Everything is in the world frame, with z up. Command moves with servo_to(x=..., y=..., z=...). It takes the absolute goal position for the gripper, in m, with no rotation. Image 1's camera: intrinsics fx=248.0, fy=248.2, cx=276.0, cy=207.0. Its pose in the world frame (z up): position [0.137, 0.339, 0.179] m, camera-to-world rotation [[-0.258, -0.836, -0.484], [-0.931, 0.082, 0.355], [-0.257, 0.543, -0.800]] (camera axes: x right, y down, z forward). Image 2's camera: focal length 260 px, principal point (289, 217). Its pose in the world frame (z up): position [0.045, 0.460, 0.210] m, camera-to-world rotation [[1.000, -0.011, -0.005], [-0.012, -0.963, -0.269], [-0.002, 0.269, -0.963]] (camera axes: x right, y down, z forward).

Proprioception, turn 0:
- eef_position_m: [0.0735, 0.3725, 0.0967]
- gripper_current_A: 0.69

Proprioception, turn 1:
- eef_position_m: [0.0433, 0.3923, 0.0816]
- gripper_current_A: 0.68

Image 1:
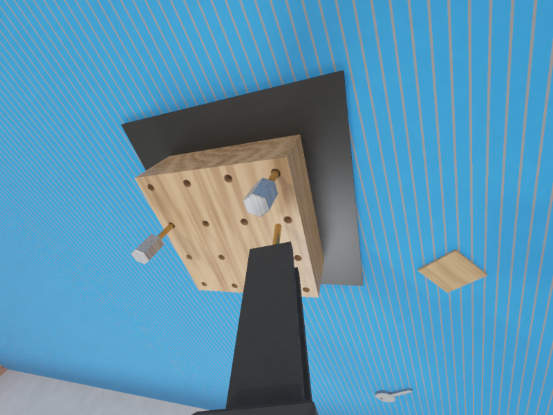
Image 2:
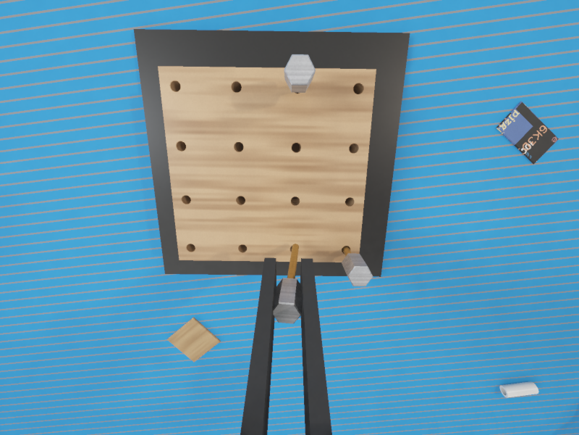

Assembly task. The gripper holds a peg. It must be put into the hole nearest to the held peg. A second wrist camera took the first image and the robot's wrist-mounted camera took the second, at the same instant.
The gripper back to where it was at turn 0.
servo_to(x=0.0735, y=0.3725, z=0.0967)

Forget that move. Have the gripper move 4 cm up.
servo_to(x=0.0433, y=0.3923, z=0.1216)

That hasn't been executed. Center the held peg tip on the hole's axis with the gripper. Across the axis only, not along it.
servo_to(x=0.0426, y=0.3875, z=0.0816)
